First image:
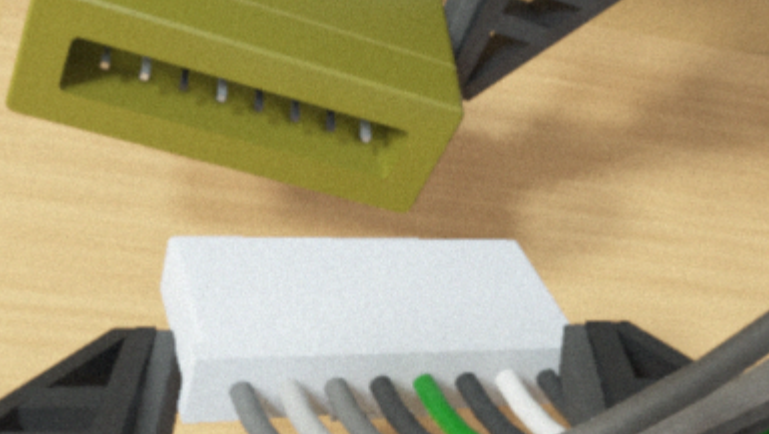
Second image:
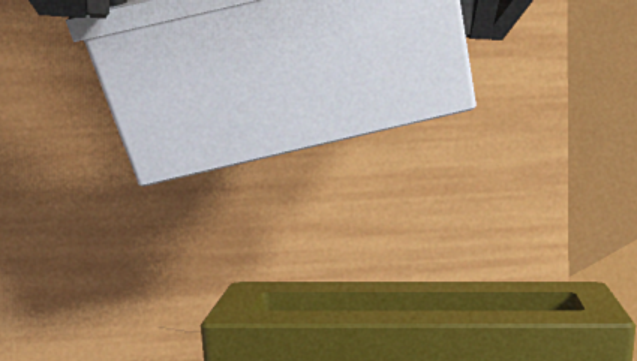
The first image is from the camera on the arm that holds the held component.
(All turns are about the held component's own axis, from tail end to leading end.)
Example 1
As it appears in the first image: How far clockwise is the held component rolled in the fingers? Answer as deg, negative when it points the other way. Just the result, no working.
14.8
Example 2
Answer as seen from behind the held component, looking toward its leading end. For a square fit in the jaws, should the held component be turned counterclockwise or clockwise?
counterclockwise
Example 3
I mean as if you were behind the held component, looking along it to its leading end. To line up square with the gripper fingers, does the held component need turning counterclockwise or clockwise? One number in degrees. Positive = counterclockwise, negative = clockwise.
14.8
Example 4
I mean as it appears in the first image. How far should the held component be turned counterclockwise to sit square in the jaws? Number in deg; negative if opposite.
14.8
